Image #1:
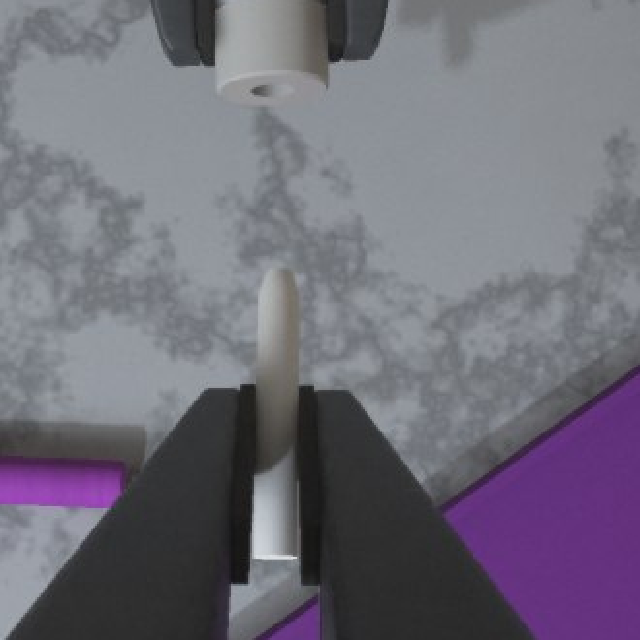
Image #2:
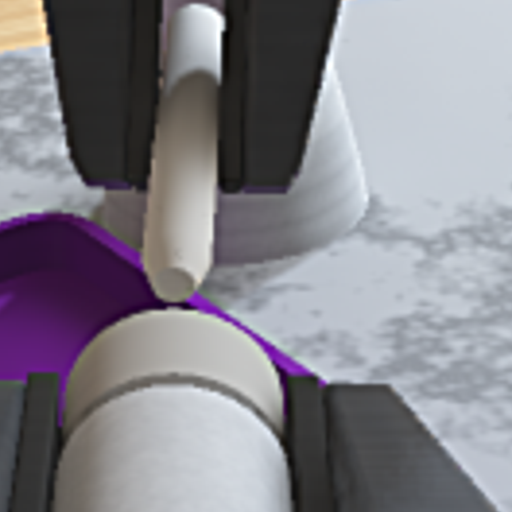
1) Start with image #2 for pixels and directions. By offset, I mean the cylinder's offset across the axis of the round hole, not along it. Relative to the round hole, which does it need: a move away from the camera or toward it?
toward

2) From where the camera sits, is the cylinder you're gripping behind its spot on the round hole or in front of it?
Behind

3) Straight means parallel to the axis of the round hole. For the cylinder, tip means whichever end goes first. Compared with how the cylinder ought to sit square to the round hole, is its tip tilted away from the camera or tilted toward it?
Away from the camera

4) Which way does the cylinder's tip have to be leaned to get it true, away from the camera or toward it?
Toward

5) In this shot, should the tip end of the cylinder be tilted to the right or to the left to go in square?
It should be tilted to the right.

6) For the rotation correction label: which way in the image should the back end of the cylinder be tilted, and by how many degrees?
Left, 3°

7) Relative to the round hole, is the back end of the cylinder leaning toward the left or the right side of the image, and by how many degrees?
Toward the right side, 3 degrees
